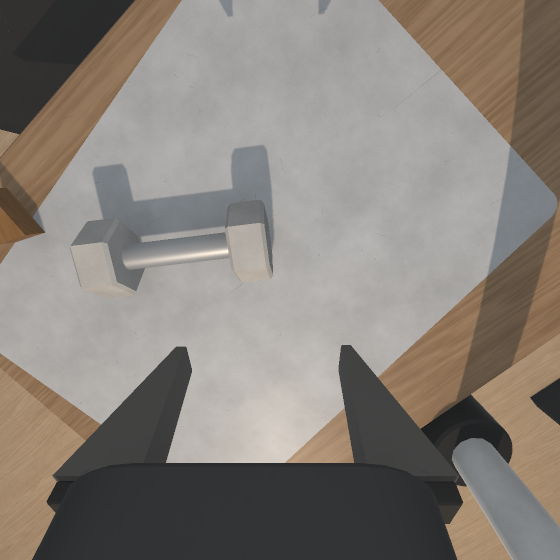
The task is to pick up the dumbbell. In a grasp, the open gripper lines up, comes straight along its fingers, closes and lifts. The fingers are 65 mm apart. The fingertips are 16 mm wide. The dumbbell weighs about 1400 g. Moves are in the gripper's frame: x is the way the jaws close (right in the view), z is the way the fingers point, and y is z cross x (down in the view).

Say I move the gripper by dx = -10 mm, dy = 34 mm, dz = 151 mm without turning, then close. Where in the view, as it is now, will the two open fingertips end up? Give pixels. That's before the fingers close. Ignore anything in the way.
(226, 255) and (300, 254)

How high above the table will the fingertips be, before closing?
50 mm

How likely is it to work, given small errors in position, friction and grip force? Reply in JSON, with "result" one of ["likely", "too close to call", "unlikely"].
{"result": "unlikely"}

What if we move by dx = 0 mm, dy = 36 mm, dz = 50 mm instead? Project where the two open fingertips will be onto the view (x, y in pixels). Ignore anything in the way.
(218, 338) and (323, 337)

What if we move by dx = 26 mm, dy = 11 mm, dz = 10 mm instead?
(252, 358) and (389, 357)

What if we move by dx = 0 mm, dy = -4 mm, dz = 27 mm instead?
(201, 310) and (333, 309)

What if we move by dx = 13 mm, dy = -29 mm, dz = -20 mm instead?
(196, 343) and (394, 342)

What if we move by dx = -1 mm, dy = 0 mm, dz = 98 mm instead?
(222, 250) and (317, 248)

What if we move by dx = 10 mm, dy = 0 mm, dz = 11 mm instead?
(217, 339) and (358, 338)

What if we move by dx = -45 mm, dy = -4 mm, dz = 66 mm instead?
(140, 270) and (249, 269)

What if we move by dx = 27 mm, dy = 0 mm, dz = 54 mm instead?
(258, 286) and (373, 285)
